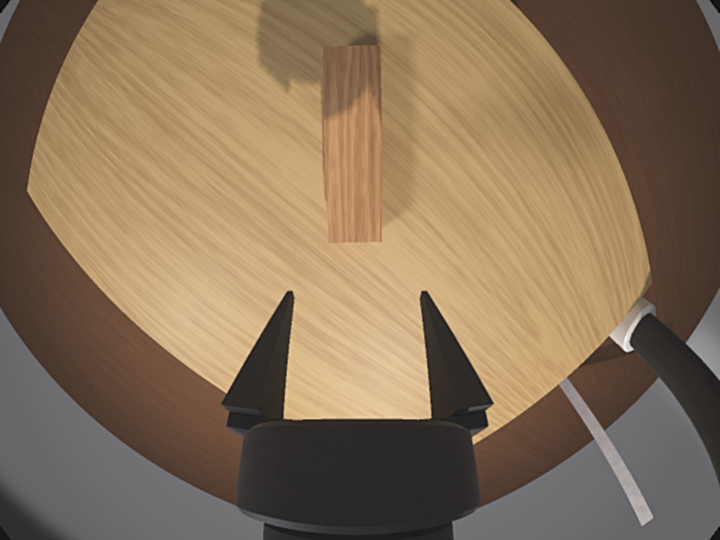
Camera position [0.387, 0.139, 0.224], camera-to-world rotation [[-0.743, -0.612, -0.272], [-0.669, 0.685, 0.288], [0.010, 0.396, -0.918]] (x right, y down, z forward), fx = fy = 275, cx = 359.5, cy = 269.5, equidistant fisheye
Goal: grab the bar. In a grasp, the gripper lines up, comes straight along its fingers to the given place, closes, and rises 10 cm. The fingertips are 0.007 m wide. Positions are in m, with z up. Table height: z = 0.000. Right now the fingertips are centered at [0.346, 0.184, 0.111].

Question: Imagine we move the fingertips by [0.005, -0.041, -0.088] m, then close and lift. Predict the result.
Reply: A finger hits the bar on the way in.
